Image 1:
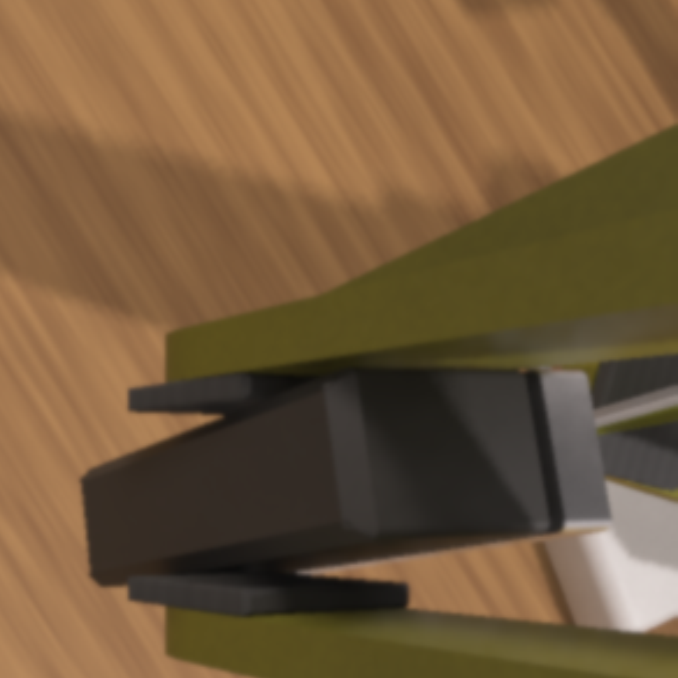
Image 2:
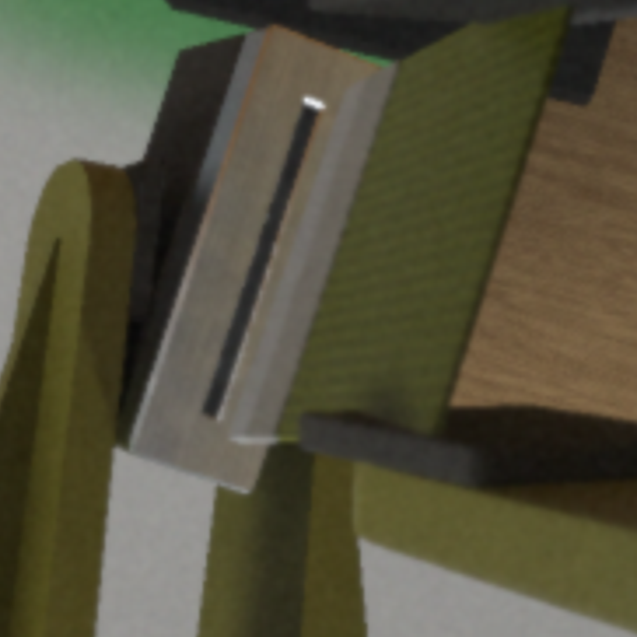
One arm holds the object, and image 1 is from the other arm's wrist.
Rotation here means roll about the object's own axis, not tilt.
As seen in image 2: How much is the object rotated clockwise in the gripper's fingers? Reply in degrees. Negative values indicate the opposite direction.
+21
